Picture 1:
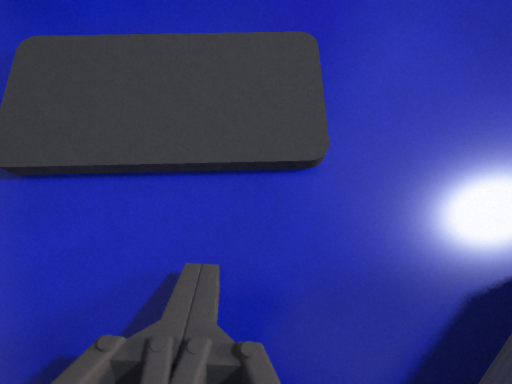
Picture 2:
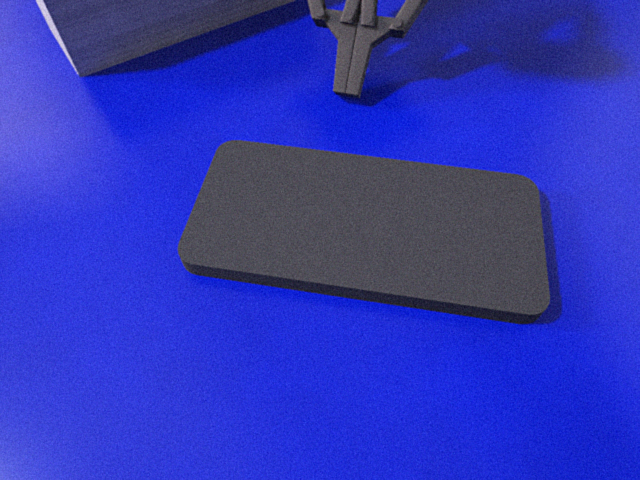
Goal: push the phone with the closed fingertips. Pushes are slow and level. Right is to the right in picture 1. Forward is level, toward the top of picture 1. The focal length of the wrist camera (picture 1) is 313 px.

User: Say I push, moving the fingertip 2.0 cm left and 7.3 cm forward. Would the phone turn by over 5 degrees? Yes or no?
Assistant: No
